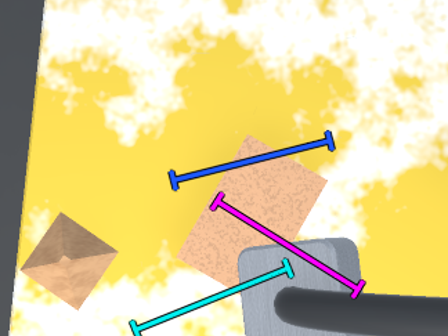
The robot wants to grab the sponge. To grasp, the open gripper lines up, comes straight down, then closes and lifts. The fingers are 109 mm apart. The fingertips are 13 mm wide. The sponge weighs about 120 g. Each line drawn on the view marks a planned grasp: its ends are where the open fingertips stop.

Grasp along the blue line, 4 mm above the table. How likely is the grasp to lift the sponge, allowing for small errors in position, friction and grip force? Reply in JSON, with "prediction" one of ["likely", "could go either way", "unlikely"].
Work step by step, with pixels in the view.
Open fingertips: (173, 180) and (329, 140)
Way in: clear.
The fingers overlap it by 22 mm from their tips.
They meet a corner or a slope.
That's too steep for friction to hold.
Answer: {"prediction": "unlikely"}
